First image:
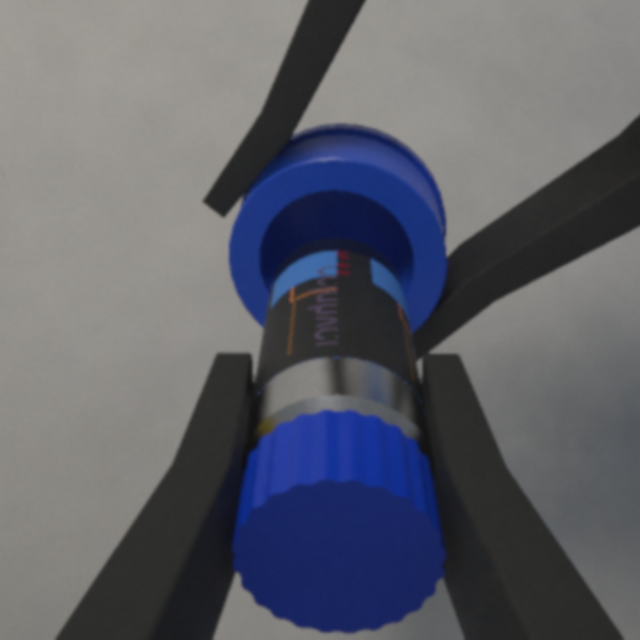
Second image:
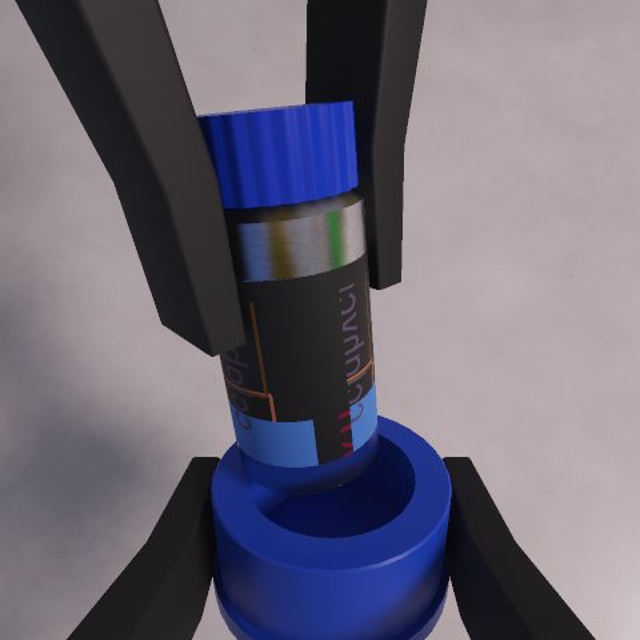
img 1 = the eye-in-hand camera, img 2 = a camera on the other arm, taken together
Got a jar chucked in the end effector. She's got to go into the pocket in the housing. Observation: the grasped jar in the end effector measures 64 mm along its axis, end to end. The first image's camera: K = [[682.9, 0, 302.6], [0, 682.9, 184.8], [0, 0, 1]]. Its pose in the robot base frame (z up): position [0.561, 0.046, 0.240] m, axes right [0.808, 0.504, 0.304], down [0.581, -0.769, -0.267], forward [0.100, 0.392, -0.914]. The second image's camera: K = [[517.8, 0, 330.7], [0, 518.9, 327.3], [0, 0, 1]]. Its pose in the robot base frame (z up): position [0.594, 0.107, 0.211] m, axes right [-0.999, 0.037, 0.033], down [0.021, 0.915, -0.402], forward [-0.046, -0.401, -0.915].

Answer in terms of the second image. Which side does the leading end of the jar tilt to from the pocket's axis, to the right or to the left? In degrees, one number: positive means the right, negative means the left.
5
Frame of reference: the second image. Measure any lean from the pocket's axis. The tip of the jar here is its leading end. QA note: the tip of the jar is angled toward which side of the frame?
Right
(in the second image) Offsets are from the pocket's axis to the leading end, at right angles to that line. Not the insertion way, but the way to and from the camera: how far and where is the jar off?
4.7 mm too far from the camera
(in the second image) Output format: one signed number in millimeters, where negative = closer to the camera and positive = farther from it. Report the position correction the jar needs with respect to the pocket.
-4.7
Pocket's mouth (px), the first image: (335, 263)
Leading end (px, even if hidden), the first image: (336, 292)
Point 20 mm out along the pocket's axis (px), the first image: (328, 310)
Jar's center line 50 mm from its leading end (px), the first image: (337, 475)
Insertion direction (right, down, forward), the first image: [0.11, -0.32, 0.94]
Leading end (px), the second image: (310, 452)
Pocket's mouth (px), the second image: (331, 472)
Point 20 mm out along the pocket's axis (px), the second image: (331, 383)
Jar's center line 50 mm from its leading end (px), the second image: (278, 201)
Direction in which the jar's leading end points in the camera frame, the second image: [0.09, 0.91, 0.41]
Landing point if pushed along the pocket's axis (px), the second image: (310, 457)
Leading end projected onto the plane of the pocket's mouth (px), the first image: (336, 290)
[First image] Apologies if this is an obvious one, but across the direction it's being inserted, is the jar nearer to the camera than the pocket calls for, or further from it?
further
